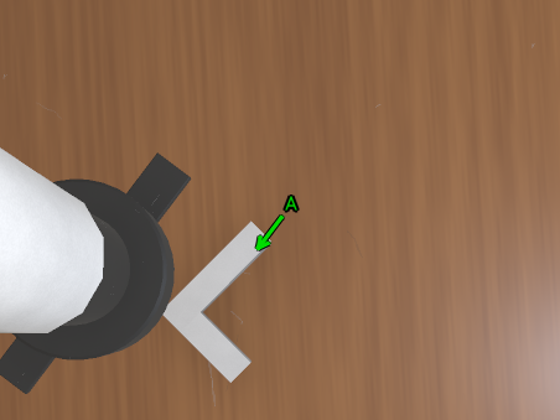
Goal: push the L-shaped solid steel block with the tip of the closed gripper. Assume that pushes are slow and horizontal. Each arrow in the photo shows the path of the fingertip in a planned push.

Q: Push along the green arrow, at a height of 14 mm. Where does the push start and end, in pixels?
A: From [281, 217] to [258, 248]

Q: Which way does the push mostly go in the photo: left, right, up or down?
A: down

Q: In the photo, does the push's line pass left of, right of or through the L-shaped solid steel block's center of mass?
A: Through it

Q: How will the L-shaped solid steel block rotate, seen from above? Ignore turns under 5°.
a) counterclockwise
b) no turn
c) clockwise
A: b
